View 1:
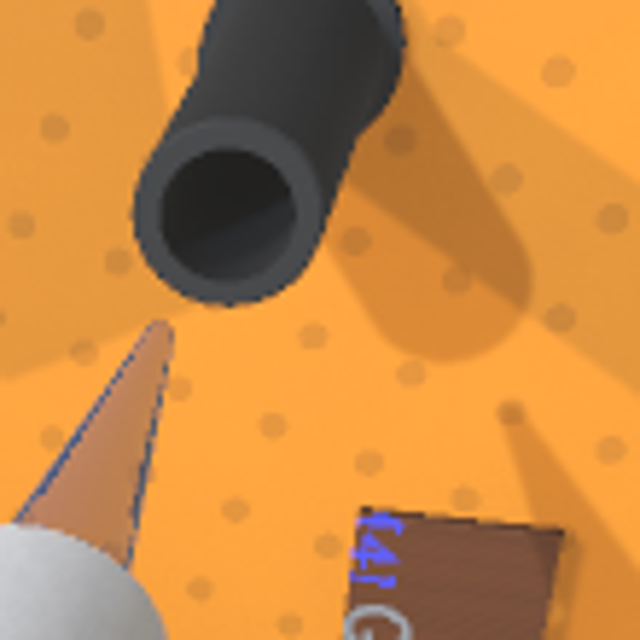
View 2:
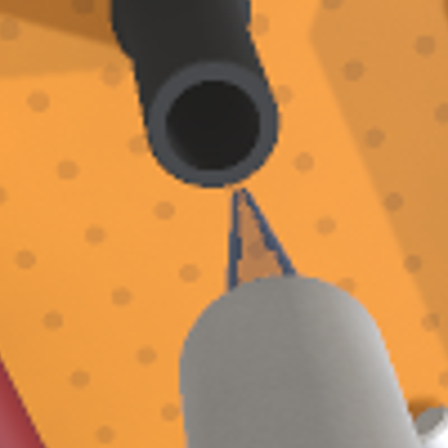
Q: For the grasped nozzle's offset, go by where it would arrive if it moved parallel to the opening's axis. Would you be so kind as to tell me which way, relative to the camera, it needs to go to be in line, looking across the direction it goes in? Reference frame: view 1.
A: Toward the camera
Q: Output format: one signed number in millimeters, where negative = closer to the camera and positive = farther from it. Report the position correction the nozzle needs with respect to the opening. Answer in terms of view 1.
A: -0.9
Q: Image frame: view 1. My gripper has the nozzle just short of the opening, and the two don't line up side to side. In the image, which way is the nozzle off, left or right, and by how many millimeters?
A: Left, 1.0 mm
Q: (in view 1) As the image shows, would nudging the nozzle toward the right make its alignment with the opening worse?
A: No
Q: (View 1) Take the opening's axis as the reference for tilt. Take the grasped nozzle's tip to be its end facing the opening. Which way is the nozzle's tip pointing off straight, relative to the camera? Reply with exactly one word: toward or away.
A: toward
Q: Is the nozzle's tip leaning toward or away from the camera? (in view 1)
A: It's leaning toward the camera.
